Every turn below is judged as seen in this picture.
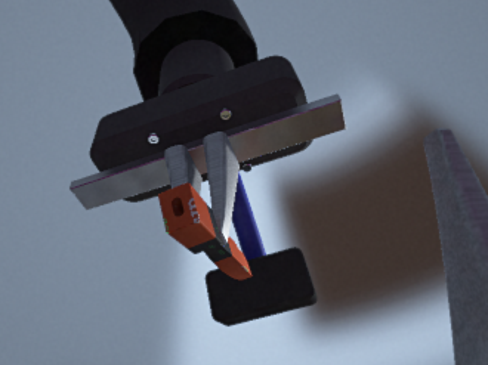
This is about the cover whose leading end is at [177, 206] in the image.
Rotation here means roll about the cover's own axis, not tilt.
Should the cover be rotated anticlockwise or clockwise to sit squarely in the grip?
Clockwise
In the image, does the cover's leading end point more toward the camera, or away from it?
Toward
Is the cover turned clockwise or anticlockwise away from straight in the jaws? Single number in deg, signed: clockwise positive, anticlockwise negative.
-6
